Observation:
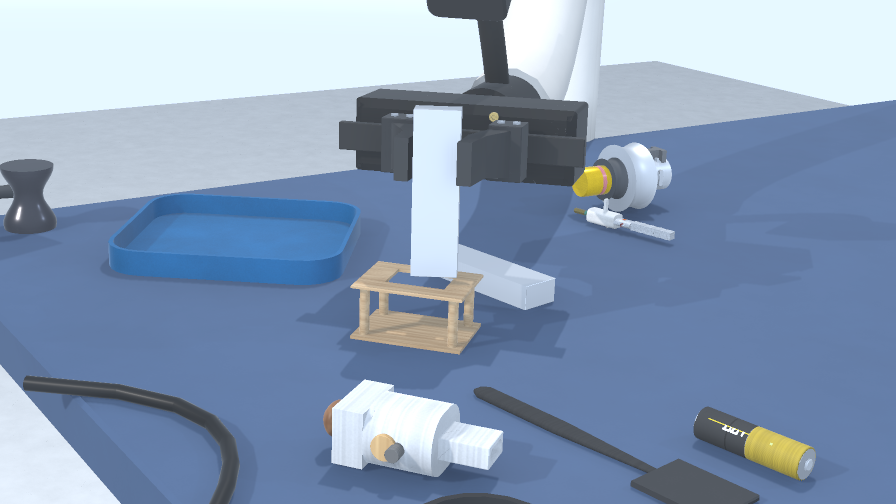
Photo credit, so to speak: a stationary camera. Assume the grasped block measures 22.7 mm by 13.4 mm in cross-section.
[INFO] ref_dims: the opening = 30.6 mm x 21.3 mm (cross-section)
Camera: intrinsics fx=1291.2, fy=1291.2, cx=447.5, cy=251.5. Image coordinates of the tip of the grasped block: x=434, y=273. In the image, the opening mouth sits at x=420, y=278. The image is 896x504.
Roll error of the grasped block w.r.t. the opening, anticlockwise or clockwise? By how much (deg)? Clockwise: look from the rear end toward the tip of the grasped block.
13° anticlockwise
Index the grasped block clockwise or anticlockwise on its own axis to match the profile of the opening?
Clockwise
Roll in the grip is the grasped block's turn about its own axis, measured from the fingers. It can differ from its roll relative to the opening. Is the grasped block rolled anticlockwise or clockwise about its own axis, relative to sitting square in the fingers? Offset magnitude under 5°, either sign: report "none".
Anticlockwise
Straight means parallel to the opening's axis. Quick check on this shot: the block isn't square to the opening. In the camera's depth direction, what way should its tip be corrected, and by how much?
Away from the camera, 3°
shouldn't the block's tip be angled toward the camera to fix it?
no
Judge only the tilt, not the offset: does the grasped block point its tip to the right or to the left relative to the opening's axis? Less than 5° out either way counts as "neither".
neither
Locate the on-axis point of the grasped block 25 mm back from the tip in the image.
x=435, y=224
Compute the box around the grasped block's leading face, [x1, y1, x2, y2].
[410, 268, 457, 278]
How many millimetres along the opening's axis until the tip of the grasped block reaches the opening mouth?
4 mm
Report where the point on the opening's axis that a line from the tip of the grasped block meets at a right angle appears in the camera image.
x=421, y=270
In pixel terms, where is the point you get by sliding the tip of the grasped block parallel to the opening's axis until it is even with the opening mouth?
x=434, y=281
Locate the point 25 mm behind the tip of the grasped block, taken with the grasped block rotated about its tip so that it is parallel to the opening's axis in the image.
x=436, y=225
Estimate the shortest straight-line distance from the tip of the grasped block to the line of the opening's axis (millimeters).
8
